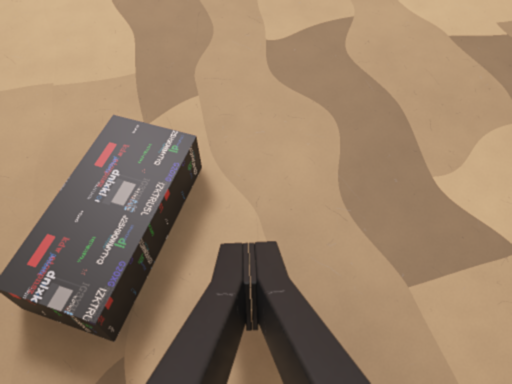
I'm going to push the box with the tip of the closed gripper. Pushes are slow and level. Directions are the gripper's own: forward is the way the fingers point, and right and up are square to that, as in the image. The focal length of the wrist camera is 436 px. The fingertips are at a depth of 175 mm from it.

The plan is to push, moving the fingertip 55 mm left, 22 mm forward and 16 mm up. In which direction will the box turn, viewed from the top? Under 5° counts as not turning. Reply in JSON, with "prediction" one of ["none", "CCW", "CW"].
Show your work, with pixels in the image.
The push goes from (249, 263) to (119, 212).
In the image, it goes mostly left.
The center of mass is at (113, 217). Projected to the push's height, it's at (109, 210).
The push's line passes through the center of mass.
Pushing left, through the center of mass, slides it with almost no turn.
Answer: {"prediction": "none"}

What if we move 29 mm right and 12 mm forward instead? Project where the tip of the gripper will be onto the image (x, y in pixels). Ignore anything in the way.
(316, 246)
